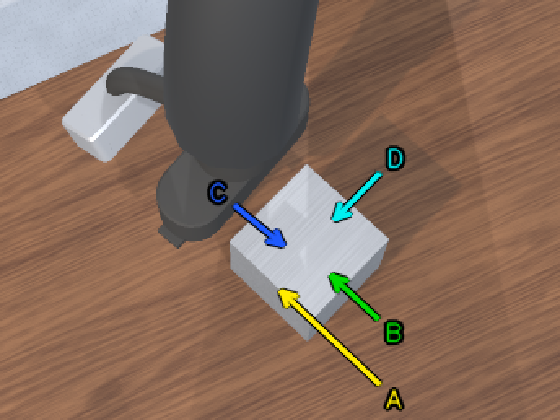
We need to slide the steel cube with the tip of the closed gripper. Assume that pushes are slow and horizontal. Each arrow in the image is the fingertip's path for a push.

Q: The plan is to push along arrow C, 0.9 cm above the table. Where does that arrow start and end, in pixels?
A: From (235, 206) to (282, 244)

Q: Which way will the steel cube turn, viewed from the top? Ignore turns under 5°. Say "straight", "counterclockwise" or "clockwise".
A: straight
